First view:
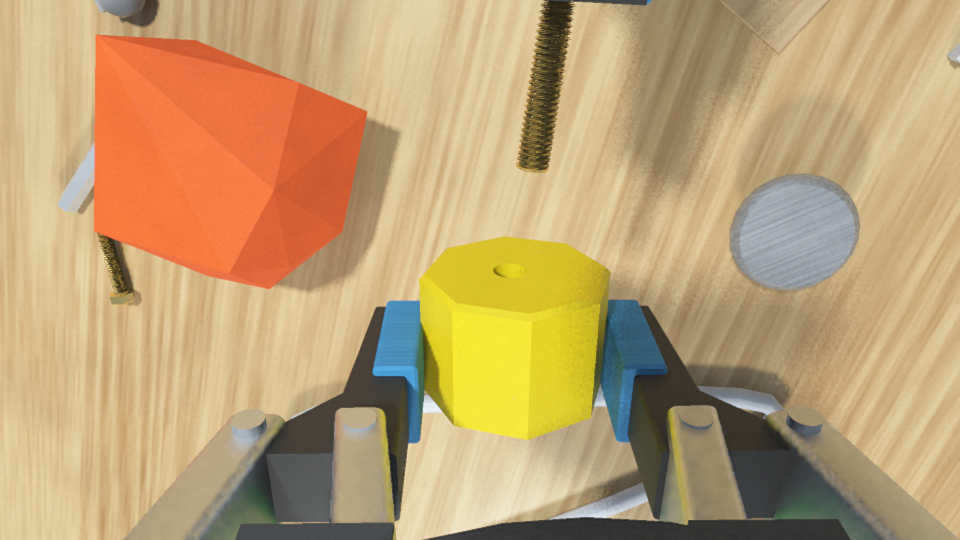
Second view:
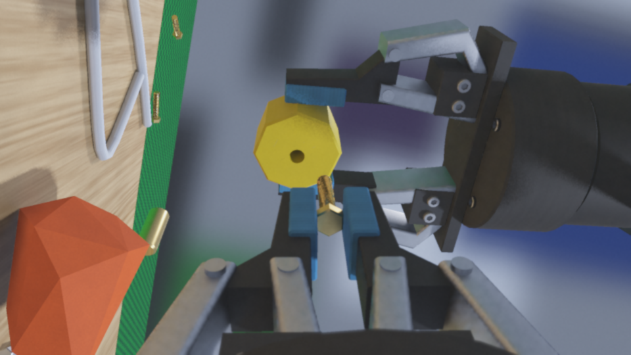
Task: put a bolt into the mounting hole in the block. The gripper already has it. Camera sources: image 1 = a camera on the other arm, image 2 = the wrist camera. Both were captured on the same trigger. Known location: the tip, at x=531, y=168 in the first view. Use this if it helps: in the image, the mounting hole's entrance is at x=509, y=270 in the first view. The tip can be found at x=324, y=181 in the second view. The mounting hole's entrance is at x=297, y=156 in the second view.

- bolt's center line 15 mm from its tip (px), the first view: x=548, y=64
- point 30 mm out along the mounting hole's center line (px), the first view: x=513, y=92
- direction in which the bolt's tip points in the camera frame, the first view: [-0.12, 0.90, 0.41]
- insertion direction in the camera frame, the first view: [0.00, 0.91, 0.42]
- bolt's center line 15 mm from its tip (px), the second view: x=326, y=201
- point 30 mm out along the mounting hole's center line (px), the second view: x=296, y=200
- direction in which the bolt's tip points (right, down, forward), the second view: [-0.04, -0.40, 0.92]
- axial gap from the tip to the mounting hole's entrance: 21 mm
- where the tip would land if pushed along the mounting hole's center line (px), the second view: x=321, y=152
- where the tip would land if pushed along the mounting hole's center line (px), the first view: x=527, y=294

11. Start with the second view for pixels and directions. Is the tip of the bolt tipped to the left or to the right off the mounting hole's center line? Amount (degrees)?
left, 1°

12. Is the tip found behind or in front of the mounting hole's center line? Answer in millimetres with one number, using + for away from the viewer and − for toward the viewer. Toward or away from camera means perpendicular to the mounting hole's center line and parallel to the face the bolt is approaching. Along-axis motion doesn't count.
-1

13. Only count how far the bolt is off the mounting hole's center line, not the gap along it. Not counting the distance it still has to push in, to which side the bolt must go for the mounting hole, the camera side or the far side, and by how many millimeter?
To the far side, 1 mm.

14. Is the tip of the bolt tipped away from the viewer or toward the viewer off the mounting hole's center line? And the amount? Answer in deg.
away, 7°

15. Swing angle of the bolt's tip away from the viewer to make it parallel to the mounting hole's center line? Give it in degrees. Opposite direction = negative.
-7
